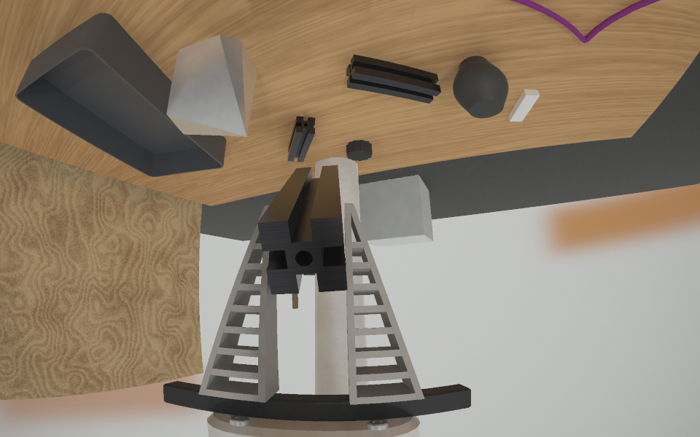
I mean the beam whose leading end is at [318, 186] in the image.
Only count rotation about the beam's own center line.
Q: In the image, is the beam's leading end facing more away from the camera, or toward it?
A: away
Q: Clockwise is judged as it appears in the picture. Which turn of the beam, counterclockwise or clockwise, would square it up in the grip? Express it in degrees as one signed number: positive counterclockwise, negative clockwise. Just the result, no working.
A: -3
